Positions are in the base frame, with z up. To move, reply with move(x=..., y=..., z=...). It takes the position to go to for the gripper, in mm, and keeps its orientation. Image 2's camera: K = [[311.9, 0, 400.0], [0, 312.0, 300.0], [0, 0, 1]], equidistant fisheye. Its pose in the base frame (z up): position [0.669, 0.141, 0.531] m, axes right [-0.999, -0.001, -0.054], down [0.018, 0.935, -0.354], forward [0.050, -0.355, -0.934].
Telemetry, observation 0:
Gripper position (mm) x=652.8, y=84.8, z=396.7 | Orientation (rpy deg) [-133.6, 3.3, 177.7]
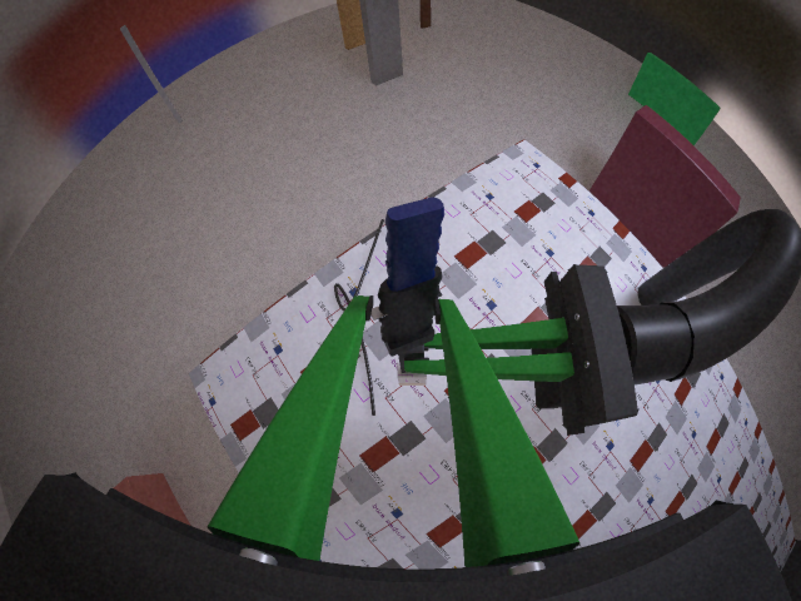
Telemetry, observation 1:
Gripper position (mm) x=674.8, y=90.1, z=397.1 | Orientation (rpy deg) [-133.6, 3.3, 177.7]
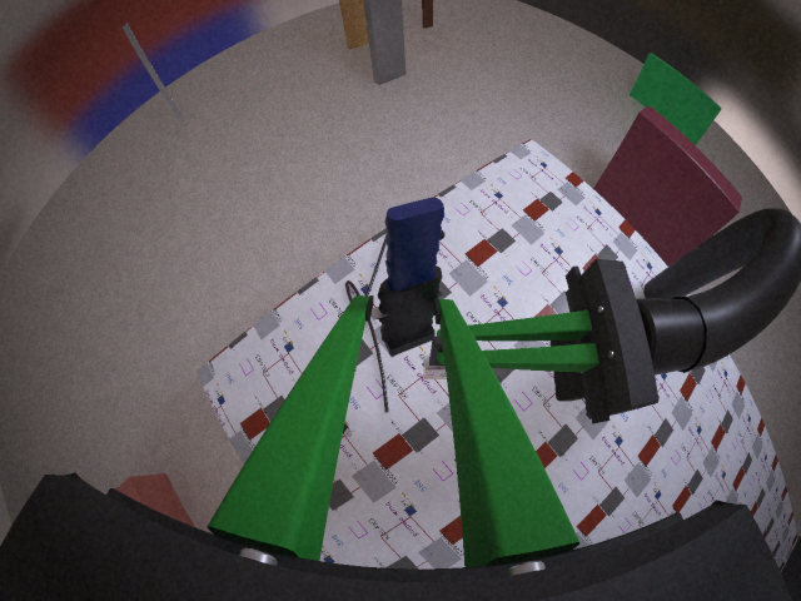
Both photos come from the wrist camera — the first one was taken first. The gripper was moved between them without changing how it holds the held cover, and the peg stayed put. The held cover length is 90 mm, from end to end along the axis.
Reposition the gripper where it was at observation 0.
move(x=652.8, y=84.8, z=396.7)
